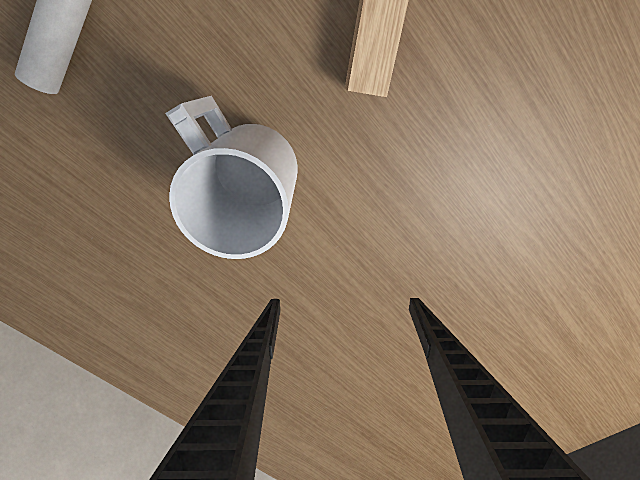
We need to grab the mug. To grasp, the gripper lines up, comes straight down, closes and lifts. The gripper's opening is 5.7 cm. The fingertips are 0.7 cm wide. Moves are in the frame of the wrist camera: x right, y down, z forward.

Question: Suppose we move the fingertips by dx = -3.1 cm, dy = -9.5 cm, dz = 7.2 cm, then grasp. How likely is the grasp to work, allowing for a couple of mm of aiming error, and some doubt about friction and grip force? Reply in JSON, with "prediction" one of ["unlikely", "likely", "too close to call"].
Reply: {"prediction": "unlikely"}

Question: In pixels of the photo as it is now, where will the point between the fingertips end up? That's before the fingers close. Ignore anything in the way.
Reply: (289, 138)
